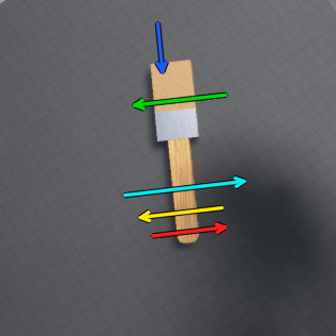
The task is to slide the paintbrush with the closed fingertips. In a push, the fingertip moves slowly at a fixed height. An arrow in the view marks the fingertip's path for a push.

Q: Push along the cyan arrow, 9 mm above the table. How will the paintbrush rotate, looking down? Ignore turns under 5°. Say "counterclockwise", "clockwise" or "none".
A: counterclockwise
